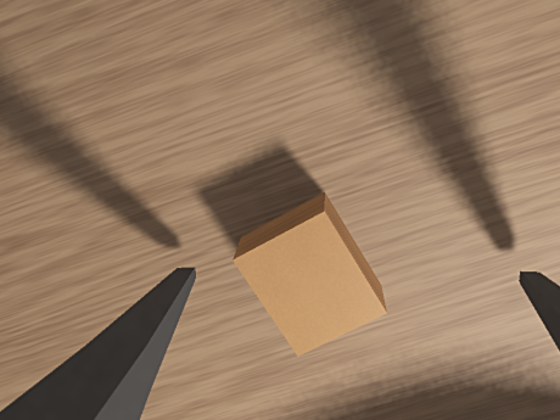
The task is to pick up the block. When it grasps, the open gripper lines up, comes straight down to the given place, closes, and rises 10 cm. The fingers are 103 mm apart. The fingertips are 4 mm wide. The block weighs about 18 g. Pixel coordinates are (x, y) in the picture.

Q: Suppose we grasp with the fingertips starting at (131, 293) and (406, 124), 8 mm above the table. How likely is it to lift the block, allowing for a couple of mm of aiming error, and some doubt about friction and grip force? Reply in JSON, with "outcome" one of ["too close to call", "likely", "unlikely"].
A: {"outcome": "unlikely"}
